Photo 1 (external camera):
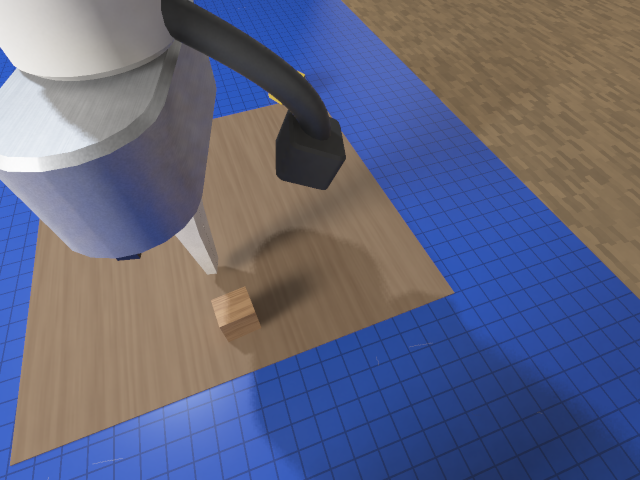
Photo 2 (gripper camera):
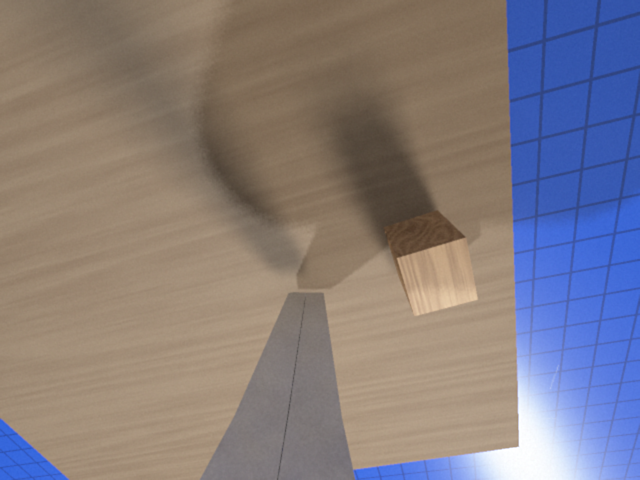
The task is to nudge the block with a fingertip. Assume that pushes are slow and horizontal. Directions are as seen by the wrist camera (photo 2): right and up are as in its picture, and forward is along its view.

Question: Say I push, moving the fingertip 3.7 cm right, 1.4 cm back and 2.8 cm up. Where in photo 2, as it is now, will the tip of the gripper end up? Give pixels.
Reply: (408, 227)

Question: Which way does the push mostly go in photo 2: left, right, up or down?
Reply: right

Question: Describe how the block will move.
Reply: It slides, and turns clockwise by about 45° (seen from above).
